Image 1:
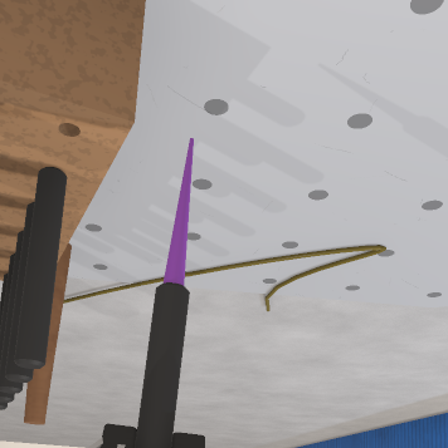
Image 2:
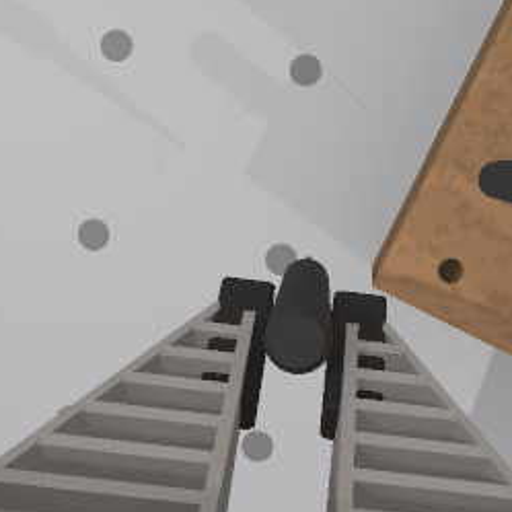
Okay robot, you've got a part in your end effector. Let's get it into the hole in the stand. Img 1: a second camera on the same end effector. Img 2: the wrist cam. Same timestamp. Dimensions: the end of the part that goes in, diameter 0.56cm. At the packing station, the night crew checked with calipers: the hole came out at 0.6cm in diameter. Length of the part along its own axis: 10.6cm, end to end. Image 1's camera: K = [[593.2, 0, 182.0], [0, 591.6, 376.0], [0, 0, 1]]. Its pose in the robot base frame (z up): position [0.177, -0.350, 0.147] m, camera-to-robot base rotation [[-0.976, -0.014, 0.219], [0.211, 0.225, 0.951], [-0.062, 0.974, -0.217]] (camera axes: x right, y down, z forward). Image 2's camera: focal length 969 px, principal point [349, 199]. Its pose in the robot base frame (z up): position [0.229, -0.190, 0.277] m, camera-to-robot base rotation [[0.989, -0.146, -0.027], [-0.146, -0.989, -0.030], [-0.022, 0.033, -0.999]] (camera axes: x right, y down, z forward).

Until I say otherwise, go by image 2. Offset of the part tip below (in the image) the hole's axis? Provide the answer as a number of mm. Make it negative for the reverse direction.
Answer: -3.1
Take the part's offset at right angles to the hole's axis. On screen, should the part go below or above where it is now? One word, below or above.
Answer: below
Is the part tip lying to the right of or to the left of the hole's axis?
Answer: Left
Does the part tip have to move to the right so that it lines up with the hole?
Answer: Yes
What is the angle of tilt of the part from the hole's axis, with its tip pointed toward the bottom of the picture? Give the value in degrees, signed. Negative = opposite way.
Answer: 0
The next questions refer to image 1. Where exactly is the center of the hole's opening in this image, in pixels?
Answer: [69, 129]
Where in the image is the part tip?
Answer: [191, 139]
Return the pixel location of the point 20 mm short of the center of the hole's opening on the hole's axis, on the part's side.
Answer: [61, 195]
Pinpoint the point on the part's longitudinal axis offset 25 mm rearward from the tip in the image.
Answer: [181, 221]
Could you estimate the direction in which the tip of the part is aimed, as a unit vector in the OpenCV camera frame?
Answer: [0.11, -0.97, 0.22]
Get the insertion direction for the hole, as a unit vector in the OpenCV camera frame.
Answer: [0.06, -0.97, 0.22]
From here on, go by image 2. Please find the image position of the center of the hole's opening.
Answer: [450, 270]
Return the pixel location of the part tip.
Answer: [308, 257]
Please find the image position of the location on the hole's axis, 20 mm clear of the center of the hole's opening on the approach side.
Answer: [458, 280]
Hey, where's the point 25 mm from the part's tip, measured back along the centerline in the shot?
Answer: [307, 269]
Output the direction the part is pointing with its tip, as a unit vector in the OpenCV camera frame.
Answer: [-0.03, -0.04, 1.00]
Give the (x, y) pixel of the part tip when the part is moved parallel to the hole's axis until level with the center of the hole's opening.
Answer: [308, 257]
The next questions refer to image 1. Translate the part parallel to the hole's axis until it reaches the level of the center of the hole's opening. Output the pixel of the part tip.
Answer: [191, 138]
